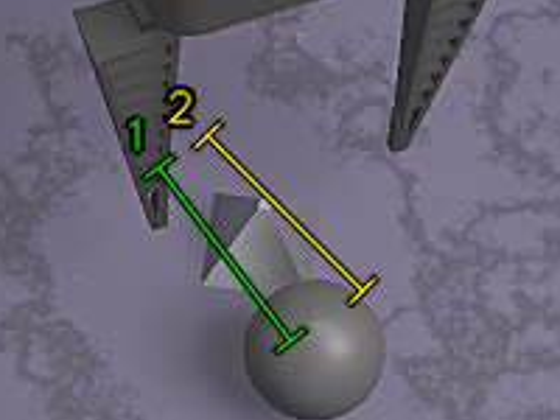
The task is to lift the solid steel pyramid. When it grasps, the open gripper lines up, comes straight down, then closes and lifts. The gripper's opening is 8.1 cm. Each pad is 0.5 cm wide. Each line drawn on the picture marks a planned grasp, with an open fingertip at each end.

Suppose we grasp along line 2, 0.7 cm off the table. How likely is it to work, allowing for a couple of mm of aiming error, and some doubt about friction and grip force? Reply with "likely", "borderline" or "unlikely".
unlikely
